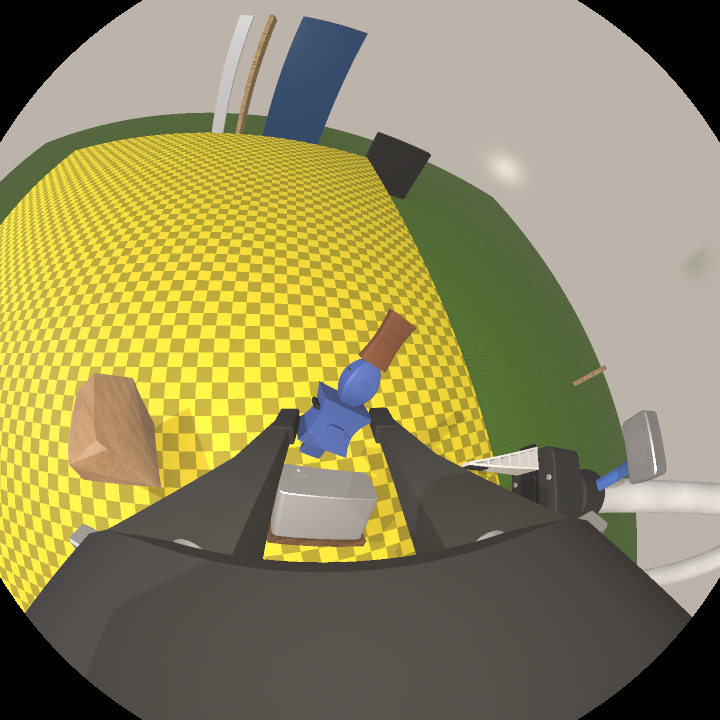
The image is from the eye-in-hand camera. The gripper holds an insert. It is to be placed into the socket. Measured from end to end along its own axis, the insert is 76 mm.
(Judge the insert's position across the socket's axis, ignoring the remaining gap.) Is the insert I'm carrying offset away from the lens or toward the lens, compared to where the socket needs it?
It's offset toward the lens.

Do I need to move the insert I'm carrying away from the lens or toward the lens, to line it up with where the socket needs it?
I need to move it away from the lens.

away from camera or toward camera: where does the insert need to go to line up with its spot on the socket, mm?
away from camera, 9.0 mm

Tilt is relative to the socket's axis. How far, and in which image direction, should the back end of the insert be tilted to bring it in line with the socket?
18° to the left

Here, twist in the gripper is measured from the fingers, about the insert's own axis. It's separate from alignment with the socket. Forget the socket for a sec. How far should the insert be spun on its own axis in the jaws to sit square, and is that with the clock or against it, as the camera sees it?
13 degrees with the clock

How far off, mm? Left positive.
-2.5 mm

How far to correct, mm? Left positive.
2.5 mm

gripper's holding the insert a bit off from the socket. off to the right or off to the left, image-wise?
to the right
